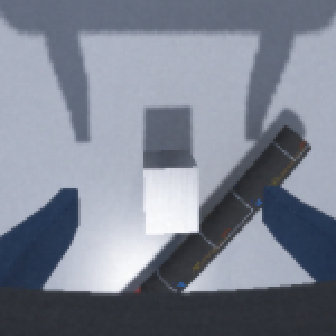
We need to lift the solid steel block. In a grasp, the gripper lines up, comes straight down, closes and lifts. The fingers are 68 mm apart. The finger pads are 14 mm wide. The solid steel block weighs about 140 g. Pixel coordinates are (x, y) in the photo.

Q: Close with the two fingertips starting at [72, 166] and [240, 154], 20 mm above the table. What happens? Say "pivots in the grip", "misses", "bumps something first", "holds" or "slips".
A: holds
